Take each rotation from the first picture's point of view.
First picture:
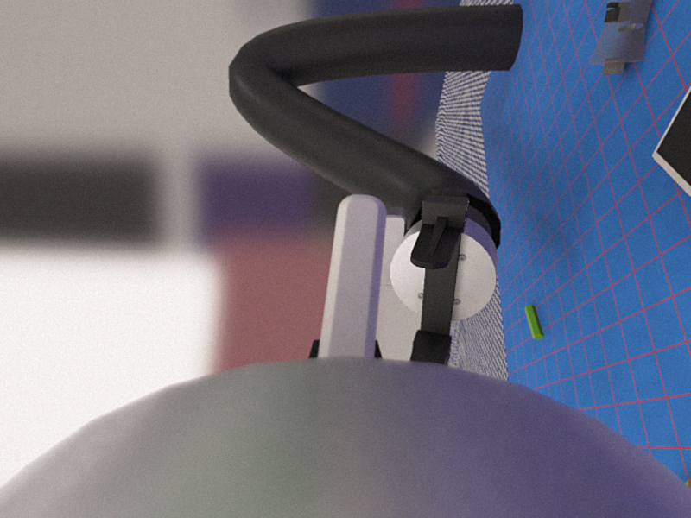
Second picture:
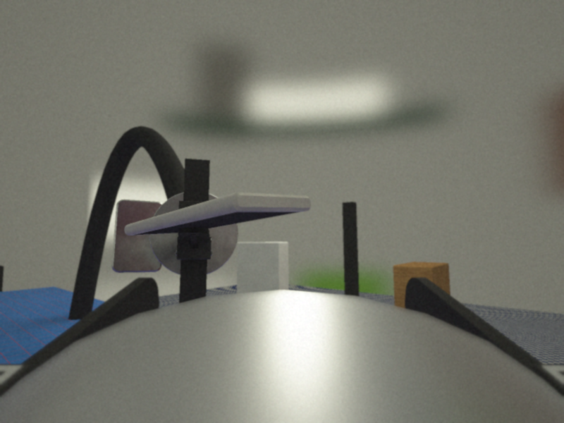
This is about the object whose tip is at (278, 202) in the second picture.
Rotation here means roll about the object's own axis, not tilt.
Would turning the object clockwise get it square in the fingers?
No
